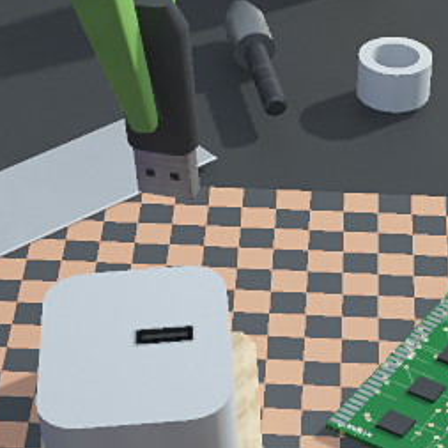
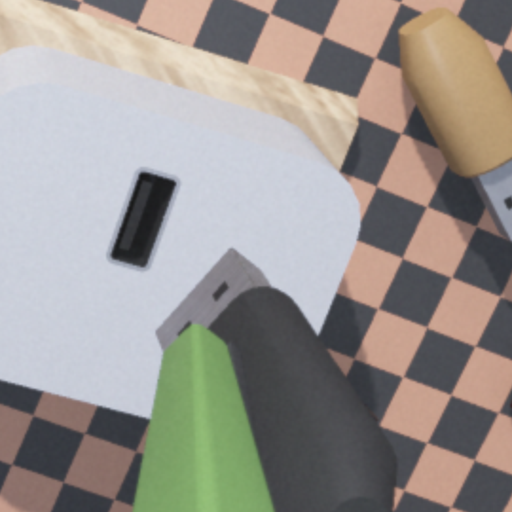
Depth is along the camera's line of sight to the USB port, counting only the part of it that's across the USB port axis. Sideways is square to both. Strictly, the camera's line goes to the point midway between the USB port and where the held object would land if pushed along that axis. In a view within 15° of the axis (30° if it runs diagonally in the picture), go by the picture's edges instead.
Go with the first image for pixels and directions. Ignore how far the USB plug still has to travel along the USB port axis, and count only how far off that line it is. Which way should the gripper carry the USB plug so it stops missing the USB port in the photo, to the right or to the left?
It should carry it to the left.
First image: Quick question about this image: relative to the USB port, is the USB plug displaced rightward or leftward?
It's displaced rightward.
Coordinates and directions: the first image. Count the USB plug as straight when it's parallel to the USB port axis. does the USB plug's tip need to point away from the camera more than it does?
no
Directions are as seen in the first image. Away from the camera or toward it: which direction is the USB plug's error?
Toward the camera.
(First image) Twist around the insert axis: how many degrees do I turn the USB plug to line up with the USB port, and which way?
22°, counterclockwise
